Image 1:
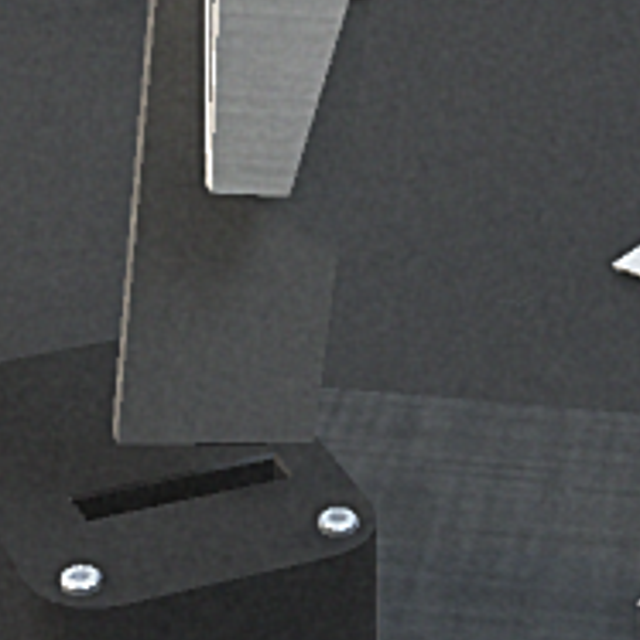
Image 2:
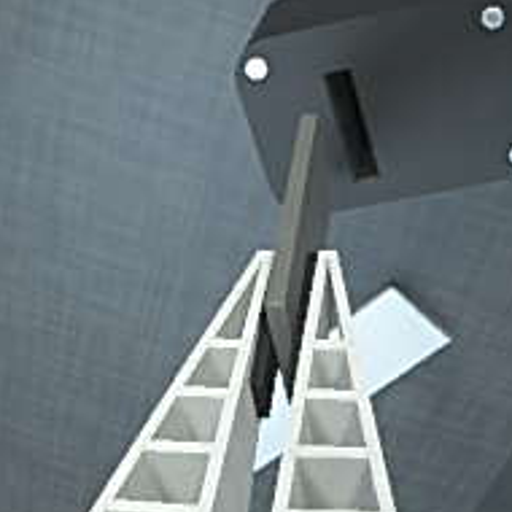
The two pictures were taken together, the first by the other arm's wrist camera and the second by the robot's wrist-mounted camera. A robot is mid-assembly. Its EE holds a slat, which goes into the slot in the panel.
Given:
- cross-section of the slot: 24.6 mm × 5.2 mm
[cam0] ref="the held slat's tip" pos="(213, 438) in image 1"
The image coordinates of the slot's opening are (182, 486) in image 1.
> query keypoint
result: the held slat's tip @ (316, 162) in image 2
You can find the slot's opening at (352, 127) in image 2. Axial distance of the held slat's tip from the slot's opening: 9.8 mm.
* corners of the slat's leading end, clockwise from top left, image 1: (112, 432), (307, 431), (313, 443), (116, 445)
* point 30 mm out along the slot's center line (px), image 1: (171, 254)
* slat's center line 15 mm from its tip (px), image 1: (226, 319)
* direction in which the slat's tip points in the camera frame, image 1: [-0.14, 0.87, 0.48]
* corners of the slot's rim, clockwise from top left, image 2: (324, 75), (349, 70), (378, 176), (354, 181)
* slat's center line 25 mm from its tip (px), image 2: (304, 241)
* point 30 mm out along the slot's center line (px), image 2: (339, 197)
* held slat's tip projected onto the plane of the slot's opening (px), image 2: (322, 140)
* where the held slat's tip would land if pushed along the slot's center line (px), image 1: (216, 511)
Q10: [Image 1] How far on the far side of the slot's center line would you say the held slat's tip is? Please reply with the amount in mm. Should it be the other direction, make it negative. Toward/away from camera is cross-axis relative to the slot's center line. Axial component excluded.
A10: -6.1
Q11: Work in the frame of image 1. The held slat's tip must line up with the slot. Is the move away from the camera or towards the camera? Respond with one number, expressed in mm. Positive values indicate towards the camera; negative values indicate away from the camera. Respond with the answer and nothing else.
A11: -6.1
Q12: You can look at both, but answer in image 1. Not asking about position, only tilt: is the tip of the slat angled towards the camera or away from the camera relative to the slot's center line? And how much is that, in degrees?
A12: towards, 1 deg
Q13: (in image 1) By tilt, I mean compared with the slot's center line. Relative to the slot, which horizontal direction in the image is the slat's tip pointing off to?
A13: Left
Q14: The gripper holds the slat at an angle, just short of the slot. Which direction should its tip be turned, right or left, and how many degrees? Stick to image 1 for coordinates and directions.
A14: Right, 7 degrees
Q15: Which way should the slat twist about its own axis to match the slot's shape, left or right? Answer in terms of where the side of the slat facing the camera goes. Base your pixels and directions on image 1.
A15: right
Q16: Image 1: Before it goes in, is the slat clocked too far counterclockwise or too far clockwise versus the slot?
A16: clockwise
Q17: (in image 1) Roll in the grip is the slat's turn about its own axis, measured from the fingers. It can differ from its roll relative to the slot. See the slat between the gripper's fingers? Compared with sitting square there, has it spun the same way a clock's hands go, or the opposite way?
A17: It has spun the opposite way to a clock's hands, by 2°.
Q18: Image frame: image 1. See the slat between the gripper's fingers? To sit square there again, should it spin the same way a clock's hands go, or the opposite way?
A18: It should spin the same way as a clock's hands, by 2°.
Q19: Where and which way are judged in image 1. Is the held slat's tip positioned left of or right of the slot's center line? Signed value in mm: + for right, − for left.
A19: 3.8
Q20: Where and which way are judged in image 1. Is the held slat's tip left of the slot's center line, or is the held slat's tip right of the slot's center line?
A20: right
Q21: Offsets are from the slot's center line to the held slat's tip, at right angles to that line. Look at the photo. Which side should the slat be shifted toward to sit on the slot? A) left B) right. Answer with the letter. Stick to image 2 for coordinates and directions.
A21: B
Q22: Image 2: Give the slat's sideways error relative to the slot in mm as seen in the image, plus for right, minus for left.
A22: -5.5 mm
